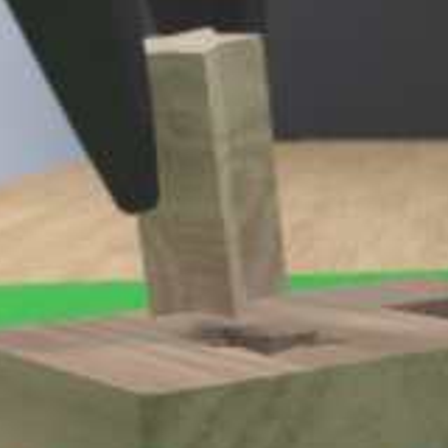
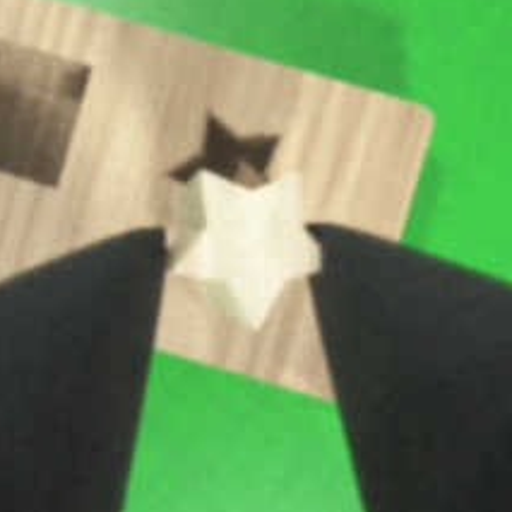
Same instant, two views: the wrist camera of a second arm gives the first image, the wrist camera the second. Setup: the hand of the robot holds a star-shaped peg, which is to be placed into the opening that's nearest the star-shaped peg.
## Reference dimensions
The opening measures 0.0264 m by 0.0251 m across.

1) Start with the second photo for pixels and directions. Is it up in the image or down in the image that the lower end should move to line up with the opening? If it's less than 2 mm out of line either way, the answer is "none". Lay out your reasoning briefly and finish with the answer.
Lower end at (210, 245), opening at (230, 173)
Gap along the axis ≈ 5.2 mm
Pushed straight in, it lands at (211, 244)
Its miss has a component of 71.5 px down in the image
Scale that way ≈ 4.64 px/mm
Offset = 71.5 / 4.64 = 15.4 mm
=> up
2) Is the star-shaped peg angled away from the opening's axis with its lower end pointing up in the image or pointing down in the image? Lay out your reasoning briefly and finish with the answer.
Lower end at (210, 245)
30 mm back along its center line: (237, 242)
If it were straight, that would be at (203, 250)
The difference has a component of 7.5 px up in the image
At about 6.08 px/mm, that's 7.5 / 6.08 = 1.2 mm
Its tail end leans asin(1.2 / 30) = 2° that way, so its lower end points down in the image
=> down
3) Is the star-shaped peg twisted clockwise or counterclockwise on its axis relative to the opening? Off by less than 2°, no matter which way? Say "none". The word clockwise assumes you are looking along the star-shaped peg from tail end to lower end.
counterclockwise
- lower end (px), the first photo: (213, 297)
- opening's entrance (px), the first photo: (269, 339)
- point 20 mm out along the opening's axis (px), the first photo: (266, 218)
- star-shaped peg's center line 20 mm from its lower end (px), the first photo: (199, 184)
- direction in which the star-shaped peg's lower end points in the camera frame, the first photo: [0.09, 0.90, 0.43]
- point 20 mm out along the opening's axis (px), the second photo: (230, 164)
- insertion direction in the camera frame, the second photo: [0.02, -0.01, 1.00]
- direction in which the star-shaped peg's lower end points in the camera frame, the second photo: [-0.17, 0.03, 0.98]
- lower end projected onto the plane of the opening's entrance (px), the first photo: (214, 327)
